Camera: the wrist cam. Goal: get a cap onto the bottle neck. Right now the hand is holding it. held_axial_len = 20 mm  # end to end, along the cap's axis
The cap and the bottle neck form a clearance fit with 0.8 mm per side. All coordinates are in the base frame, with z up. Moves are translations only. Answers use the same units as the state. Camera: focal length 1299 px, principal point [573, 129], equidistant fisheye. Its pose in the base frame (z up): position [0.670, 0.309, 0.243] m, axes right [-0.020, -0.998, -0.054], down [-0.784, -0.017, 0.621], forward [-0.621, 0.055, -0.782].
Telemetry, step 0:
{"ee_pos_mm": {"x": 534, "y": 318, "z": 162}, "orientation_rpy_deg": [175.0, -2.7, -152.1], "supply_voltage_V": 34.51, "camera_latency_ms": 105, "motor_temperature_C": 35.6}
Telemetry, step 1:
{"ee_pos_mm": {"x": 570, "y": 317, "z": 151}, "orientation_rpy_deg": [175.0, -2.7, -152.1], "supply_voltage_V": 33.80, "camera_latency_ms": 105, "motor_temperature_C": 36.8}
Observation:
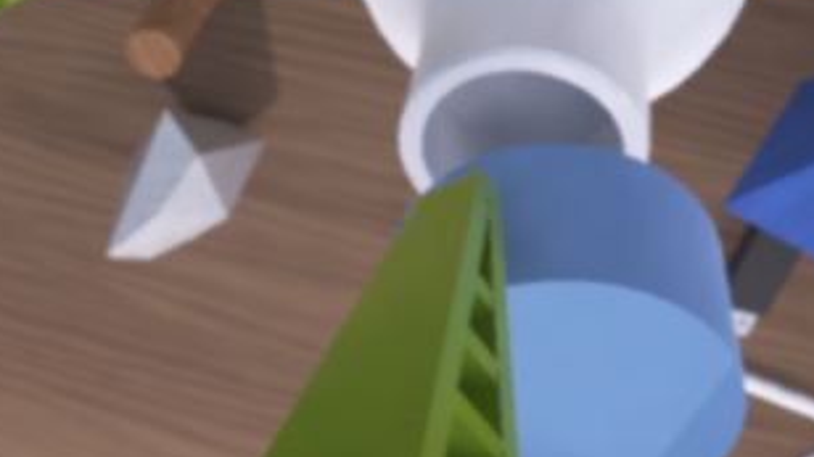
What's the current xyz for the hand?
{"x": 570, "y": 317, "z": 151}

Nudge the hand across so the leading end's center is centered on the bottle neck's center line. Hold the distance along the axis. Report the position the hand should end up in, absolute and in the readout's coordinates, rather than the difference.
{"x": 571, "y": 322, "z": 151}
